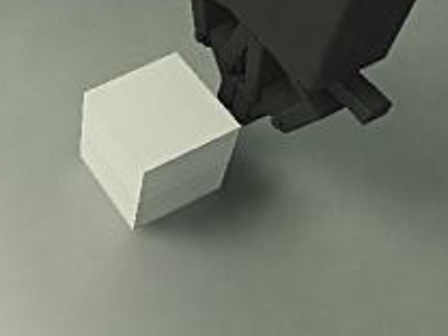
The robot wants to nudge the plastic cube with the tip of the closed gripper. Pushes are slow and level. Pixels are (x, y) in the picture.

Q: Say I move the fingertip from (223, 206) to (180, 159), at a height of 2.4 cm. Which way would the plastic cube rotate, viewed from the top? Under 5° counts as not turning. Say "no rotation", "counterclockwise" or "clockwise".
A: no rotation
